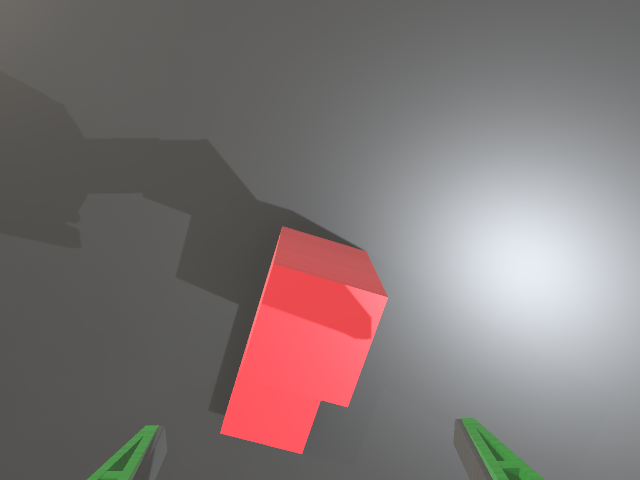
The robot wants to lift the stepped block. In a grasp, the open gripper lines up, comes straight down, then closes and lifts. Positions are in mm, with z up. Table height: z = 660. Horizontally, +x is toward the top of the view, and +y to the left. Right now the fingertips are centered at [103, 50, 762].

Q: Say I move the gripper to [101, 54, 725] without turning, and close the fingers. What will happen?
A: The fingers miss it, and close on air.
